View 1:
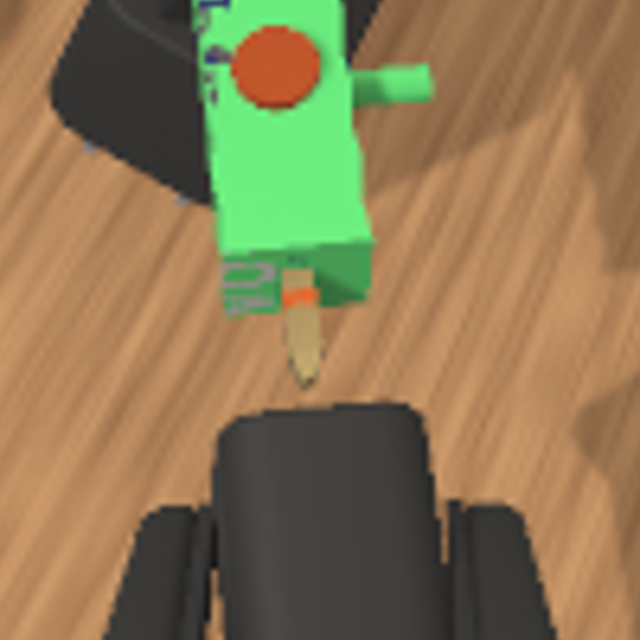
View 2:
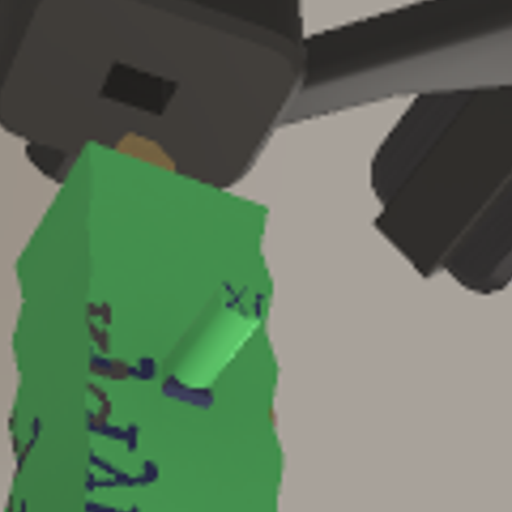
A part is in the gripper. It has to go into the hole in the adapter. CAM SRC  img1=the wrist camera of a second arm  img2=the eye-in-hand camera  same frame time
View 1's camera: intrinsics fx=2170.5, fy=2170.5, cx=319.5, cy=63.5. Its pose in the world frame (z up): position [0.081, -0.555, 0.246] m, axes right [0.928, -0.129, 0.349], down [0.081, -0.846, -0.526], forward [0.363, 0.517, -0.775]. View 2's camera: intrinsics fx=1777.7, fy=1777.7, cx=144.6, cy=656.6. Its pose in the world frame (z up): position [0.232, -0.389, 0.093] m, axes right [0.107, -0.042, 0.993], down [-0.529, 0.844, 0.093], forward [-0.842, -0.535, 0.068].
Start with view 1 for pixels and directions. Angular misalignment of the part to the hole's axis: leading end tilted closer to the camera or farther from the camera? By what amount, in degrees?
1° farther
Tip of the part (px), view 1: (308, 383)
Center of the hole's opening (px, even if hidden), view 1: (316, 452)
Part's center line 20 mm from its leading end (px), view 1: (282, 160)
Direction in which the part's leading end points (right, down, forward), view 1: [0.11, 0.87, -0.48]
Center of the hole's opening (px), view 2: (138, 89)
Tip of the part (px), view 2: (138, 144)
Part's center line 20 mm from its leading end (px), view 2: (140, 358)
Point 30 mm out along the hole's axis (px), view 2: (137, 409)
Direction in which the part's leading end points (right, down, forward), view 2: [-0.01, -0.85, 0.53]
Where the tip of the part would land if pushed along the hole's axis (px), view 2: (138, 89)
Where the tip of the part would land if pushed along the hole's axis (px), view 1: (316, 452)
